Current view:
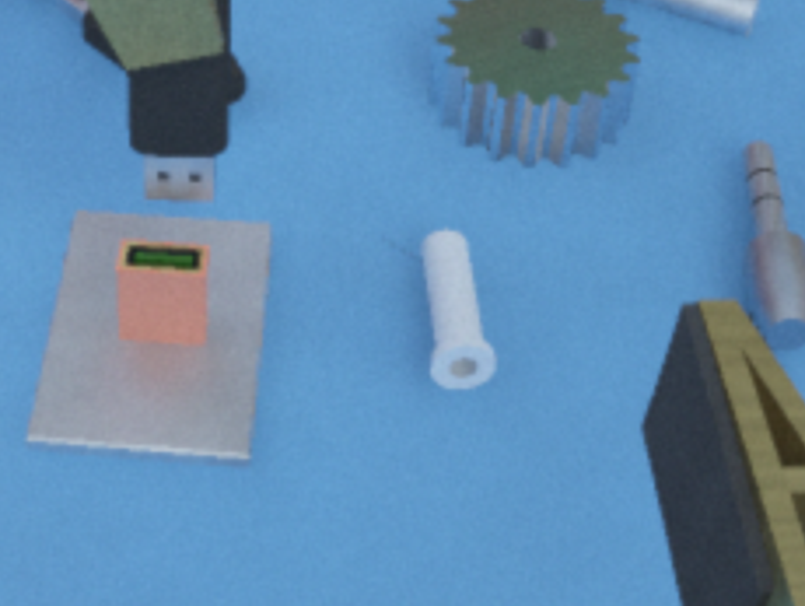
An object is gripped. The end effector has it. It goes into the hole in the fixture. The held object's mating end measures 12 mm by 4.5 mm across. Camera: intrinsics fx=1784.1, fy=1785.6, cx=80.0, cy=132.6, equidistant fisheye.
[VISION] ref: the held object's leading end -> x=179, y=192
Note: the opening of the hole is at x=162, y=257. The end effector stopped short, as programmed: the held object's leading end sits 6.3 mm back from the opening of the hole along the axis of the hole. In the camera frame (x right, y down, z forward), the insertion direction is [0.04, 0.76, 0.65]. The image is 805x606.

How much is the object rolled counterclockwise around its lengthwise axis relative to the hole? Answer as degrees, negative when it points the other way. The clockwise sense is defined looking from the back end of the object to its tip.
3

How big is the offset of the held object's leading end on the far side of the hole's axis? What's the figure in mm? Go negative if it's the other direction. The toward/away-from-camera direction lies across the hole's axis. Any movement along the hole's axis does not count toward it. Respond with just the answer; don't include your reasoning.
9.3

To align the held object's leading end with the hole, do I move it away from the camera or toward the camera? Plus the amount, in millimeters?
9.3 mm toward

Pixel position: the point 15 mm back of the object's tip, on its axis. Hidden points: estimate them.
x=179, y=125

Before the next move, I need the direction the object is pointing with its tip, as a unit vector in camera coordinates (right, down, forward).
[0.04, 0.76, 0.65]

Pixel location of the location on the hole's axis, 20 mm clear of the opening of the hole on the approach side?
x=161, y=169

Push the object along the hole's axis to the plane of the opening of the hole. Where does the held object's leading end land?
x=180, y=219

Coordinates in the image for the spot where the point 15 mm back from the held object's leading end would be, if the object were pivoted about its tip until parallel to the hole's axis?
x=179, y=125
